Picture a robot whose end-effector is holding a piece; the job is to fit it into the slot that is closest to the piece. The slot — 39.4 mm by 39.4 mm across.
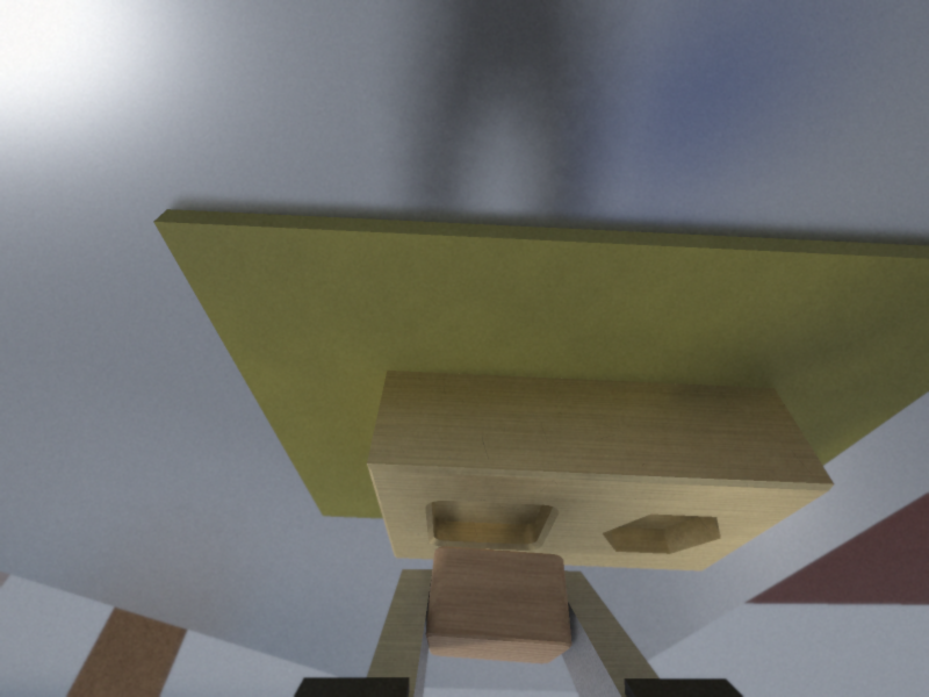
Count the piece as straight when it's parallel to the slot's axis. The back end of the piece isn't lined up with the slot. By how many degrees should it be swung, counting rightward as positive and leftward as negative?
+2°
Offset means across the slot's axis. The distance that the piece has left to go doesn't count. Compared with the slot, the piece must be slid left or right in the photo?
Left
